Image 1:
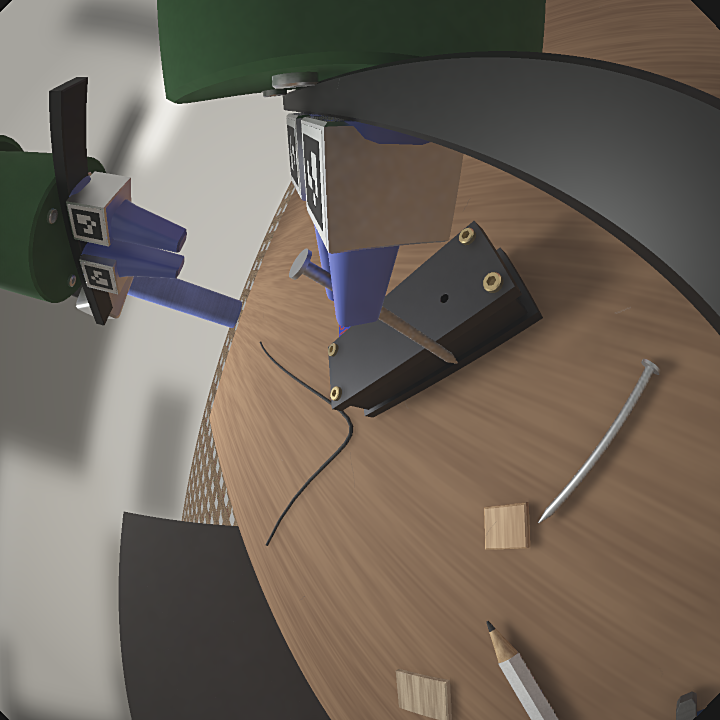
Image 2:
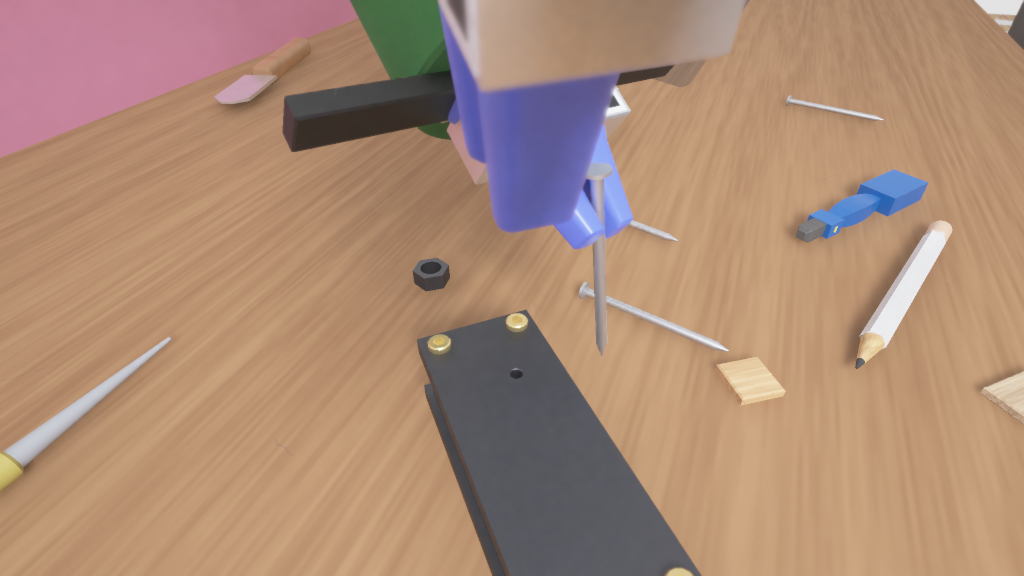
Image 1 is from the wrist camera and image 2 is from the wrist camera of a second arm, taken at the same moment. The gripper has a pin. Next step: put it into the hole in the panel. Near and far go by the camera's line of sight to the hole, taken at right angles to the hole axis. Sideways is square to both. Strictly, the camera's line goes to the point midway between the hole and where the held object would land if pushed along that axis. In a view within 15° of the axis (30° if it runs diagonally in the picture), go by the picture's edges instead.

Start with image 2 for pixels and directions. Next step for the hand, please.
Tilt the pin's back end 6° right, pivoting on its tip. Move the pin 23.9 mm left and 9.2 mm toward the camera. Then push it straight in.
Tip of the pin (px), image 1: (457, 362)
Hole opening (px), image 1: (444, 298)
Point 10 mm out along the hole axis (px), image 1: (426, 286)
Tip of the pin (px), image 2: (602, 355)
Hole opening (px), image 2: (516, 373)
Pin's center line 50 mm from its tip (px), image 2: (597, 200)
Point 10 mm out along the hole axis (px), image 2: (515, 347)
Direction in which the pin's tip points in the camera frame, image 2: [0.11, 0.80, 0.59]
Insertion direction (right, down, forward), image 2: [0.01, 0.79, 0.61]
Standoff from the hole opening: 0.2 mm
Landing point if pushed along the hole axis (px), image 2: (601, 355)
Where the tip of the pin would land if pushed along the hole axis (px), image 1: (457, 363)
